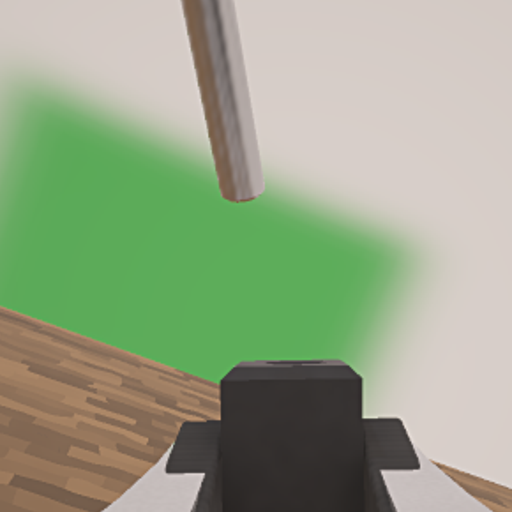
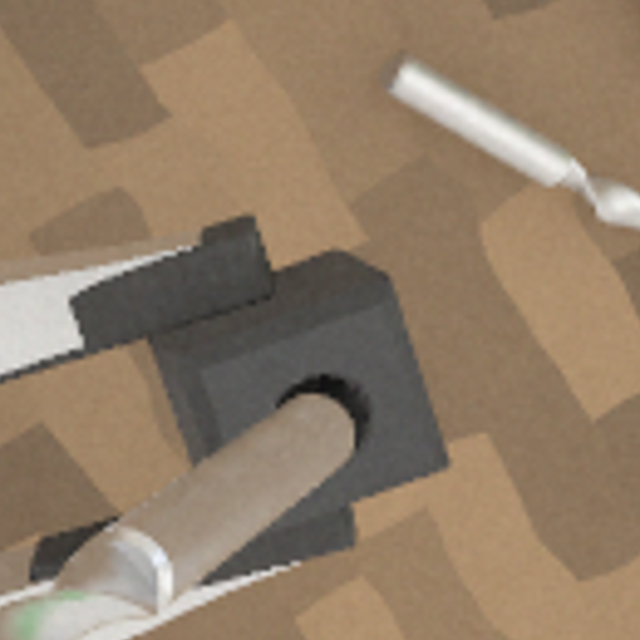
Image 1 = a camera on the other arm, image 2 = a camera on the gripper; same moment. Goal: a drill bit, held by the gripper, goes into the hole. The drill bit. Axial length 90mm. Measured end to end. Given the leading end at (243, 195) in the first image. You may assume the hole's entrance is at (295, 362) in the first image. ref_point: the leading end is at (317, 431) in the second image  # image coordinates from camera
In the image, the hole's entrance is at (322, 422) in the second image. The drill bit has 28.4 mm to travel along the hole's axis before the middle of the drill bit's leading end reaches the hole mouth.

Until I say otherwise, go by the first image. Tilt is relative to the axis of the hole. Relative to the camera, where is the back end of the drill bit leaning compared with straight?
Toward the camera
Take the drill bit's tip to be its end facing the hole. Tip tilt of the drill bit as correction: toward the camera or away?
As correction, the tip should be tilted 33° toward the camera.
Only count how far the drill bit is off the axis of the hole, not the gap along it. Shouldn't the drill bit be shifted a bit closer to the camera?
No
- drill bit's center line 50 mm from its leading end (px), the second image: (63, 622)
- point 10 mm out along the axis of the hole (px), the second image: (346, 444)
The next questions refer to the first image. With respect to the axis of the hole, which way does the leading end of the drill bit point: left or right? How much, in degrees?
right, 8°
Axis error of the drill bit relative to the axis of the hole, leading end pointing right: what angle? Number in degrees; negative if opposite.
8
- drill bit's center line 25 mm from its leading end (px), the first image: (213, 35)
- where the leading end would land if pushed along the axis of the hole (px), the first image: (246, 364)
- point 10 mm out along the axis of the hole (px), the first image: (294, 305)
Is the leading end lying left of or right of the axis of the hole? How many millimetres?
left, 8.4 mm
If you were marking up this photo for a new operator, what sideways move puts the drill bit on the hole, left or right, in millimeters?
Right, 8.4 mm
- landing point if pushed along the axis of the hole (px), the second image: (251, 369)
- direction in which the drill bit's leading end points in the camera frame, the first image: [0.14, 0.82, 0.56]
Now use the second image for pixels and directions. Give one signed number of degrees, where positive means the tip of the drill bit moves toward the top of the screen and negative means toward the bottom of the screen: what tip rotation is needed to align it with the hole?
-5
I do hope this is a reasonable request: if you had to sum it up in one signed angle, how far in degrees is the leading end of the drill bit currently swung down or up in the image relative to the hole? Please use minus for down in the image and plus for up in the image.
+5°
